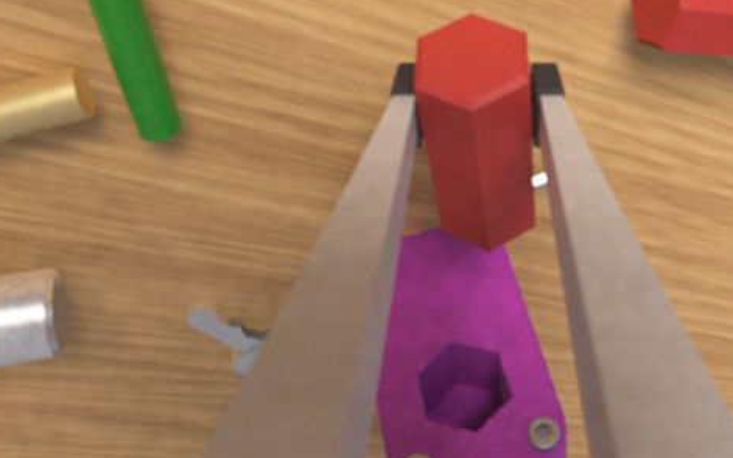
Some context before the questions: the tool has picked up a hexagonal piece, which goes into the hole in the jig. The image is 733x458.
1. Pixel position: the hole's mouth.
(463, 384)

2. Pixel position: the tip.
(488, 208)

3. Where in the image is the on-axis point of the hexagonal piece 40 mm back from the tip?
(473, 73)

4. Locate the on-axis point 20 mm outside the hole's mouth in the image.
(456, 335)

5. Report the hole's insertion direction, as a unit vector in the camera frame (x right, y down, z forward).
[0.05, 0.72, 0.69]

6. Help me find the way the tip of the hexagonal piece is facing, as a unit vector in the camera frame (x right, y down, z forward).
[0.07, 0.66, 0.75]

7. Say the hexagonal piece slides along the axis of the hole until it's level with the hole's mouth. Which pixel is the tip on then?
(496, 319)

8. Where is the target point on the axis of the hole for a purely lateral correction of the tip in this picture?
(448, 276)

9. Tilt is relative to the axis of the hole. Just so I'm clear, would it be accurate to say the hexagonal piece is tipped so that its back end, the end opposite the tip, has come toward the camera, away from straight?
Yes

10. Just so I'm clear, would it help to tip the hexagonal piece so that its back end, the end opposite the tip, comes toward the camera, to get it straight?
No

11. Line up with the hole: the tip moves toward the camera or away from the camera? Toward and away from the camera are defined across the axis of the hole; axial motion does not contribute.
toward

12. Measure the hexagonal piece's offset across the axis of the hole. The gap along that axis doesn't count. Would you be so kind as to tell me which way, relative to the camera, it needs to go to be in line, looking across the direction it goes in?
Toward the camera

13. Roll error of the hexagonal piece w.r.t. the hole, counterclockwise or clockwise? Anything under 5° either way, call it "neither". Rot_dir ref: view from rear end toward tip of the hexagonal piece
clockwise

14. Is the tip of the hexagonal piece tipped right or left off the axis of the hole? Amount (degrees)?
right, 1°

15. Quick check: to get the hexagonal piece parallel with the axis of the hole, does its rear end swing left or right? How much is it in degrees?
right, 1°
